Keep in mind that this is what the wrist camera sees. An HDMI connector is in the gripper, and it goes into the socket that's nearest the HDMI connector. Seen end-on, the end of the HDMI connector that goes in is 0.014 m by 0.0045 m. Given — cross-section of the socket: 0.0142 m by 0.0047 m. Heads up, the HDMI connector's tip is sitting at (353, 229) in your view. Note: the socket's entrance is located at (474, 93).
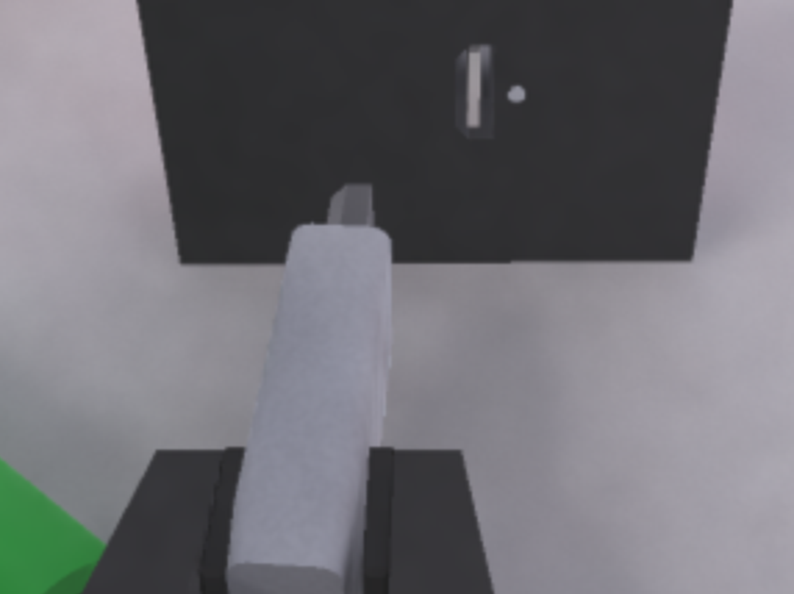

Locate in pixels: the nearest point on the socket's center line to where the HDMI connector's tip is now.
(480, 196)

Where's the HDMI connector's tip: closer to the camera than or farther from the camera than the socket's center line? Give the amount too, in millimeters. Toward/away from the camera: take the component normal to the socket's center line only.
Farther, 5.0 mm

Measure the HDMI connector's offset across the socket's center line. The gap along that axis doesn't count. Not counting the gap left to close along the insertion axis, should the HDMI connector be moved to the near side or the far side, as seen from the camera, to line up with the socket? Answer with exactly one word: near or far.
near

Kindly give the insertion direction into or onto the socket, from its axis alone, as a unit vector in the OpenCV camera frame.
[0.00, -0.59, 0.81]

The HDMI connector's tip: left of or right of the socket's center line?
Left

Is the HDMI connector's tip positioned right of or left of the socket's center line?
Left

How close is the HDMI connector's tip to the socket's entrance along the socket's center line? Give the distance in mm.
19.4 mm

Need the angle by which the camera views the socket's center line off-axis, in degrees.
35.8 degrees

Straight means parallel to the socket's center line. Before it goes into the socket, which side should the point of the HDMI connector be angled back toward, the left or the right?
It should be angled back toward the left.

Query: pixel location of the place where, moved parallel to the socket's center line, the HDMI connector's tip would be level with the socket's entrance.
(360, 125)

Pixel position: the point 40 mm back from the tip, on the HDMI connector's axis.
(303, 542)

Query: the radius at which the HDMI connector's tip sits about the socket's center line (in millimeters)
15.0 mm
